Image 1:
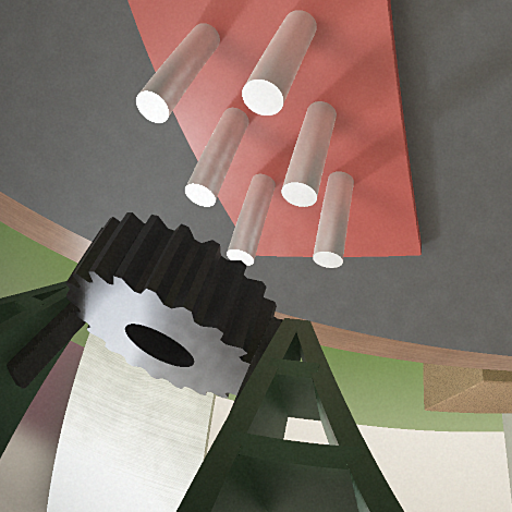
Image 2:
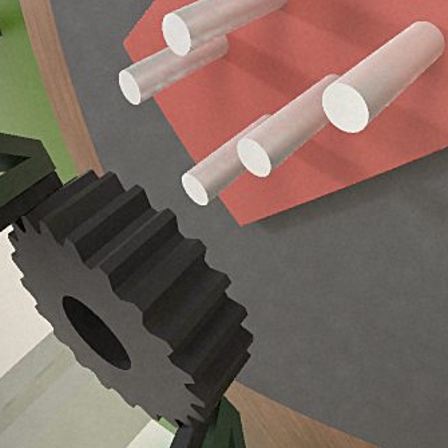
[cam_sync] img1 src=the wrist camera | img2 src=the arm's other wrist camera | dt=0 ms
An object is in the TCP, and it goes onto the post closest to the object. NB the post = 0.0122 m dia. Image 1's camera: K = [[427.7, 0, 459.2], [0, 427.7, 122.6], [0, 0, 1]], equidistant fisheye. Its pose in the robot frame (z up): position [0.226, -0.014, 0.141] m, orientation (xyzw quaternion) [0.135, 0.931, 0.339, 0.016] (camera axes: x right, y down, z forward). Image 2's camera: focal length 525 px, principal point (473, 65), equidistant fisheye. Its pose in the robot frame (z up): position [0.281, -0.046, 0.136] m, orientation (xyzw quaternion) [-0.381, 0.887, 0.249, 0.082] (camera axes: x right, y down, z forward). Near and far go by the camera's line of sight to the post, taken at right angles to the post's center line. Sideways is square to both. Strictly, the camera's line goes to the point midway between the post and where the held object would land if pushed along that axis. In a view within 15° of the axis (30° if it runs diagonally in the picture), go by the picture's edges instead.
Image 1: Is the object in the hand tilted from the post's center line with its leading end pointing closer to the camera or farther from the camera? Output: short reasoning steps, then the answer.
Leading end at (183, 288)
10 mm back along its center line: (164, 332)
If it were straight, that would be at (168, 337)
The difference has a component of 1.8 px closer to the camera
At about 1.49 px/mm, that's 1.8 / 1.49 = 1.2 mm
Its back end leans asin(1.2 / 10) = 7° that way, so its leading end points farther from the camera
Final answer: farther

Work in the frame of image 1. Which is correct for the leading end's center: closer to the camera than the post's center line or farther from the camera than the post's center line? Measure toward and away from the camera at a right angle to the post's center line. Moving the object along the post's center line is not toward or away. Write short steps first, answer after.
Image 1: leading end at (183, 288), post at (262, 97)
Image 2: leading end at (149, 280), post at (344, 108)
Let g be the gap along the axis, d the offset away from image 1's camera, and s the offset to the right in image 1
s ≈ -0.4 mm
In image 1 it looks 38.2 mm out along the axis: 0.66 g + 0.75 d = 38.2
In image 2 it looks 0.2 mm across the axis (down is positive): -0.73 d + 0.68 s = 0.2
Solving: g = 58.6 mm, d = -0.6 mm
Final answer: closer

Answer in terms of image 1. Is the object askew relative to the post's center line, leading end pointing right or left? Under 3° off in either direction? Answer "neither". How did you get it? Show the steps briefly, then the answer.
Leading end at (183, 288)
10 mm back along its center line: (164, 332)
If it were straight, that would be at (168, 337)
The difference has a component of 5.2 px left
At about 5.74 px/mm, that's 5.2 / 5.74 = 0.9 mm
Its back end leans asin(0.9 / 10) = 5° that way, so its leading end points right
Final answer: right
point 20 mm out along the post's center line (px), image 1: (239, 147)
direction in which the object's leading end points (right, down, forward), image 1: [-0.06, -0.51, 0.86]
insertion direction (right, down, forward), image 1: [-0.06, -0.63, 0.77]
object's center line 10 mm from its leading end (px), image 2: (108, 321)
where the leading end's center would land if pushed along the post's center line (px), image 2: (347, 107)
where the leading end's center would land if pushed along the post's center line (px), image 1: (262, 95)
